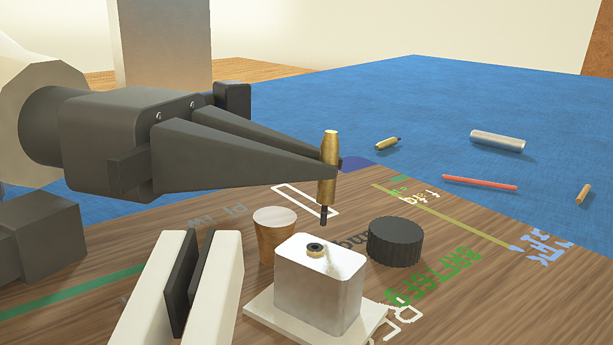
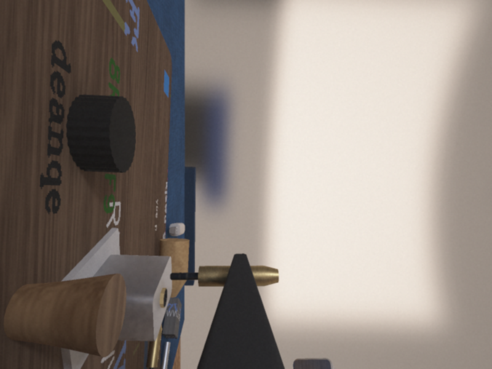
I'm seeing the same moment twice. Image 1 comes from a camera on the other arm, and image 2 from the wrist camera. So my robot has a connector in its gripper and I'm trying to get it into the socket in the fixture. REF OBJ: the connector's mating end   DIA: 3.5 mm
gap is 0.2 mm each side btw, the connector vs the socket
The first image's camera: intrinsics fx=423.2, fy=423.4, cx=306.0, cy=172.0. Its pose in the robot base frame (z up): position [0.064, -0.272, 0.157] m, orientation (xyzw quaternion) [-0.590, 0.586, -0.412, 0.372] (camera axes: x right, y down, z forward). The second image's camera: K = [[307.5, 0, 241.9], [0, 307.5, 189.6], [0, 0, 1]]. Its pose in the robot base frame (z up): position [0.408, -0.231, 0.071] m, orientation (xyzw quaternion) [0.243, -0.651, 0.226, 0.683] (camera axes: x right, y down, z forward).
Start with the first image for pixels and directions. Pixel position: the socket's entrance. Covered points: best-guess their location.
(314, 247)
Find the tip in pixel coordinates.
(323, 225)
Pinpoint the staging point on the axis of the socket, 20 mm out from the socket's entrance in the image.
(317, 212)
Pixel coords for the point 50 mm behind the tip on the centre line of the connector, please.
(330, 135)
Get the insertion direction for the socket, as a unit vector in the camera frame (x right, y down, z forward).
[-0.05, 0.92, 0.38]
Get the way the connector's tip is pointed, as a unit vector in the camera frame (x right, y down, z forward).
[-0.07, 0.94, 0.34]
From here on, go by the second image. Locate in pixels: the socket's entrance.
(165, 297)
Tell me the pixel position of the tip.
(170, 276)
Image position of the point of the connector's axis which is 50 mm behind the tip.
(273, 275)
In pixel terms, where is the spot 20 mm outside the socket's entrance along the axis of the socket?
(204, 298)
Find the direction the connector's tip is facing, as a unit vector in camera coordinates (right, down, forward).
[-1.00, 0.00, -0.01]
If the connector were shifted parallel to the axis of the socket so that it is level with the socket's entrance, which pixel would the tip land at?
(162, 276)
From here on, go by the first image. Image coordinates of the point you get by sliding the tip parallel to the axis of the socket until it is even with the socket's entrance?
(322, 231)
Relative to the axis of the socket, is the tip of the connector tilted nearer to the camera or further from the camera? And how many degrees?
nearer, 3°
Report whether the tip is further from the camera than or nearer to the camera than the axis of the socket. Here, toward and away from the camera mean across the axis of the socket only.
further
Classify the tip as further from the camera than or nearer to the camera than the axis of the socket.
further
